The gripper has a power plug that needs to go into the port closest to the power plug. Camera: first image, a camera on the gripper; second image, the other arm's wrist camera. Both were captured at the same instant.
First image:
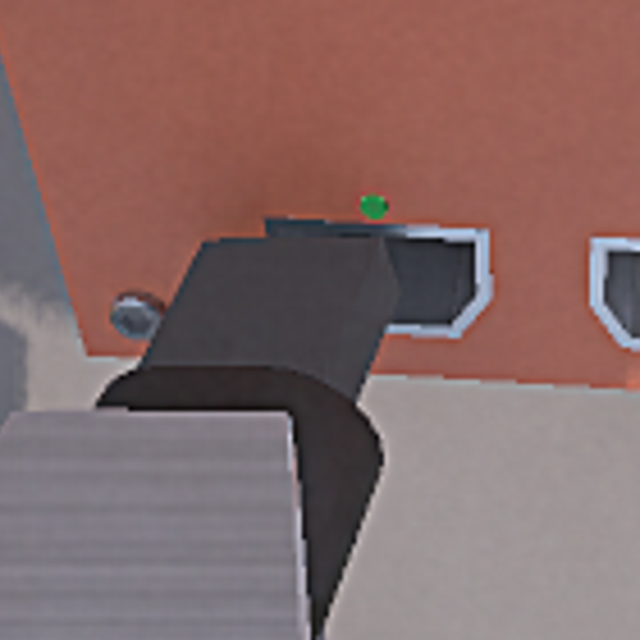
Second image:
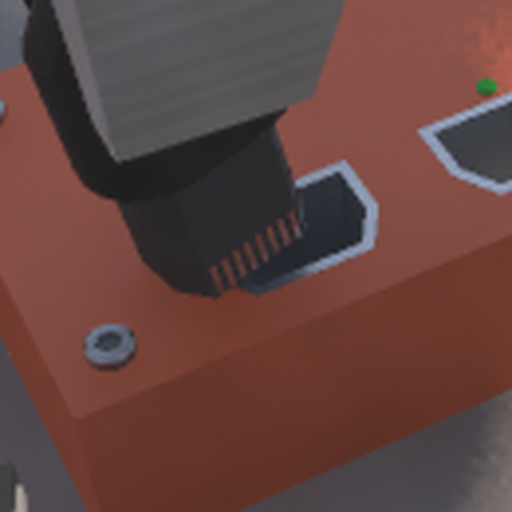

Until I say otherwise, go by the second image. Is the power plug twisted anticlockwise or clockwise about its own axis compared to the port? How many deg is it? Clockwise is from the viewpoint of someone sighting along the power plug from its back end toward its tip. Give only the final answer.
anticlockwise, 12°

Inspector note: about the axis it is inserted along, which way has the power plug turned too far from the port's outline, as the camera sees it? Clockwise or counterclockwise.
counterclockwise

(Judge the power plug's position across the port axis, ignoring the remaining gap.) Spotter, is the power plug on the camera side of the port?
Yes

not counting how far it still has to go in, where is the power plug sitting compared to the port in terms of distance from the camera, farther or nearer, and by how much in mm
nearer, 1 mm

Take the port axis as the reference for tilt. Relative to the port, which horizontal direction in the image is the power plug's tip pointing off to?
Right

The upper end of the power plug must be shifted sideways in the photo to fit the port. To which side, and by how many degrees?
Right, 7°
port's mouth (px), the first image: x=381, y=279
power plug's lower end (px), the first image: x=310, y=281
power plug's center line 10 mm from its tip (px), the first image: x=269, y=372
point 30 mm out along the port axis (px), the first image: x=316, y=591
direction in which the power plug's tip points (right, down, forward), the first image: [0.19, -0.74, 0.65]
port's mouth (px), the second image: x=289, y=232
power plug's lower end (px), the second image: x=233, y=241
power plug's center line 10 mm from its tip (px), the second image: x=205, y=168
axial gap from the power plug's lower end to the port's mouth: 0.1 cm
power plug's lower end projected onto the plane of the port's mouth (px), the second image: x=234, y=250
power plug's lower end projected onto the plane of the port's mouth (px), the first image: x=312, y=271
